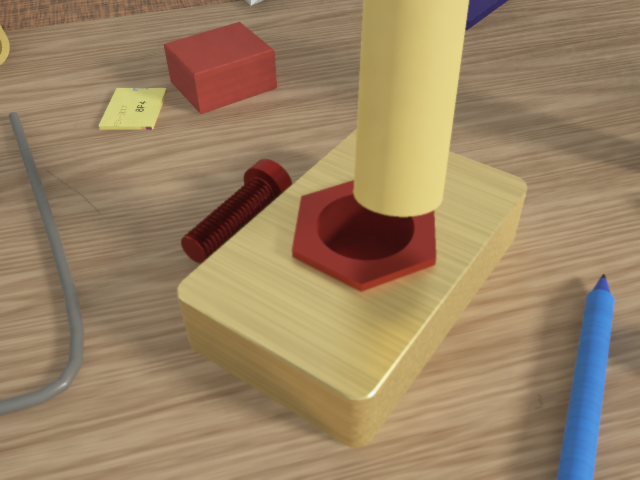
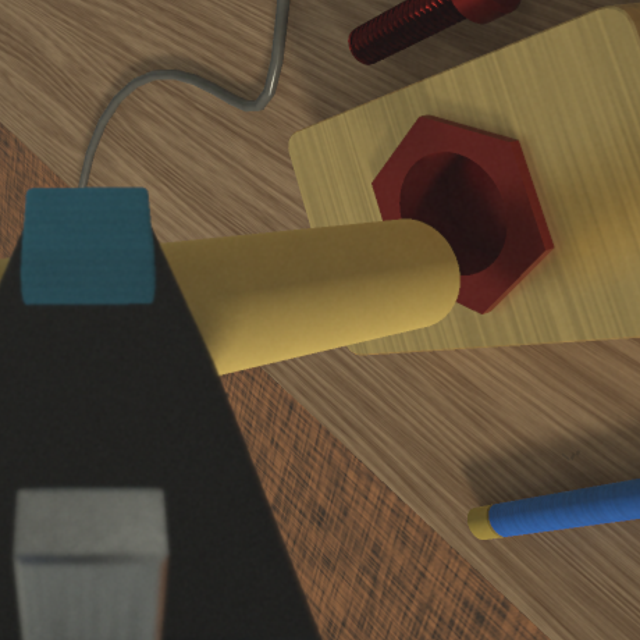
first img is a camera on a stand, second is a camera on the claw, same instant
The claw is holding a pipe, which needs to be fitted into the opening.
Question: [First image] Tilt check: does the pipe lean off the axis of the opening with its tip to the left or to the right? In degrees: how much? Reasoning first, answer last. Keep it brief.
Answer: Tip at (397, 193)
50 mm back along its center line: (414, 15)
If it were straight, that would be at (411, 30)
The difference has a component of 2.5 px to the right
At about 4.2 px/mm, that's 2.5 / 4.2 = 0.6 mm
Its rear end leans asin(0.6 / 50) = 1° that way, so its tip points to the left
Answer: 1° left
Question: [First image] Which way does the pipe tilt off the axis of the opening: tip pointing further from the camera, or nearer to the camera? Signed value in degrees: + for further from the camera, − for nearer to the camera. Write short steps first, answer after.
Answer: If it were straight, the pipe would be seen about 50° from end-on
It's seen about 62° from end-on
Its rear end leans 62 - 50 = 12° further from the camera, so its tip points nearer to the camera
Answer: -12
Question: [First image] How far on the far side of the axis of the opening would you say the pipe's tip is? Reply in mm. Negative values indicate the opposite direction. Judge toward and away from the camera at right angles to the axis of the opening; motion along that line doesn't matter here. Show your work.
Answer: The first image: tip at (397, 193), opening at (365, 225)
The second image: tip at (408, 273), opening at (450, 213)
Let g be the gap along the axis, d the offset away from the first image's camera, and s the offset to the right in the first image
s ≈ 9.1 mm
In the first image it looks 9.3 mm out along the axis: 0.73 g + 0.68 d - 0.02 s = 9.3
In the second image it looks 12.8 mm out along the axis: 0.65 g - 0.68 d - 0.36 s = 12.8
Solving: g = 18.5 mm, d = -5.9 mm
Answer: -5.9
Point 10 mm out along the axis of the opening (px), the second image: (422, 220)
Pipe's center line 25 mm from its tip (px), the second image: (343, 283)
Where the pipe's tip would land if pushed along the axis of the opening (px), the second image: (461, 257)
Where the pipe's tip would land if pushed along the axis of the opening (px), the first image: (393, 240)
